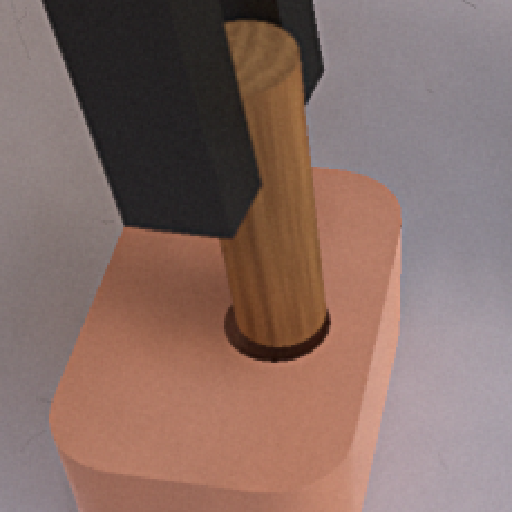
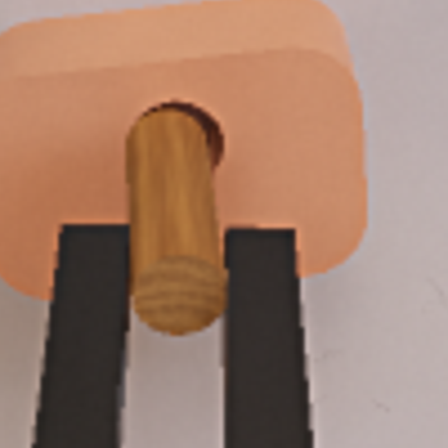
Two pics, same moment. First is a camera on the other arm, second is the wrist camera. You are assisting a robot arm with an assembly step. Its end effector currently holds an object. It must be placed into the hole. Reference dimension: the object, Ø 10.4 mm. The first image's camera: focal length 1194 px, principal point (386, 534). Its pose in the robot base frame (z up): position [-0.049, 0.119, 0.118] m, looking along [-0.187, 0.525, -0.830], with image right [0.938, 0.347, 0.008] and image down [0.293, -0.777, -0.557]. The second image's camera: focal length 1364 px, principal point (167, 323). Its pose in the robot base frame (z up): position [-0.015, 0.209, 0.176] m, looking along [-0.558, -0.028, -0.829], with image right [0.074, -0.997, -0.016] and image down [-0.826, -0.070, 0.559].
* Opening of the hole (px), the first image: (277, 322)
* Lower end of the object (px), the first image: (281, 311)
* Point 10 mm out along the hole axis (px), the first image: (270, 256)
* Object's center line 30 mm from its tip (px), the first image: (246, 93)
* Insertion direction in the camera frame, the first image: [-0.01, 0.56, 0.83]
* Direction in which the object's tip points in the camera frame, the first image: [0.03, 0.51, 0.86]
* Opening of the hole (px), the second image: (176, 145)
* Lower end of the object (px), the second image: (166, 146)
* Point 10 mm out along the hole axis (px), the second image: (175, 182)
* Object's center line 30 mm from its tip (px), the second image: (178, 276)
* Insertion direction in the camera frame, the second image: [0.02, -0.56, 0.83]
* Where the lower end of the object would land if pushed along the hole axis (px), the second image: (166, 145)
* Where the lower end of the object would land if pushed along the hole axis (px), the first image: (281, 314)
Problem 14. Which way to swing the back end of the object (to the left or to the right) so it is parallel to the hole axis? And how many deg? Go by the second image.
Left, 3°
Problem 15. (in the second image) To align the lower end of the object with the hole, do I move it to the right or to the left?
Right
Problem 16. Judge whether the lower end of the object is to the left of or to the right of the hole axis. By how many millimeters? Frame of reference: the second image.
Left, 1 mm
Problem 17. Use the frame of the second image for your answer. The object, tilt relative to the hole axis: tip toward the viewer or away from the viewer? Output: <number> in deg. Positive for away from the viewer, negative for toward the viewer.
-1
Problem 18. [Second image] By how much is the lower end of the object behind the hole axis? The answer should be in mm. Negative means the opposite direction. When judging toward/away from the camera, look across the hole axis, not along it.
0
